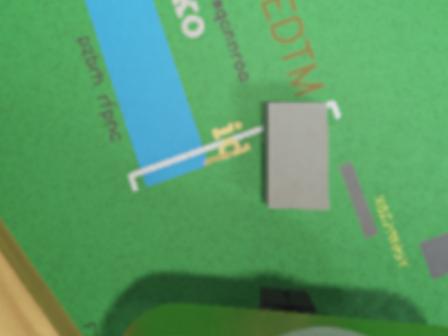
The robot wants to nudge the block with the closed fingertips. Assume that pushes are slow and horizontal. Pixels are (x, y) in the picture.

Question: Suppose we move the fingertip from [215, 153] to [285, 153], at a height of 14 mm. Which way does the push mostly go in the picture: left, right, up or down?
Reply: right

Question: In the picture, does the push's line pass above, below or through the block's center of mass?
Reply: Through it

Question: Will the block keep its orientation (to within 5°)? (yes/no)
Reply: yes
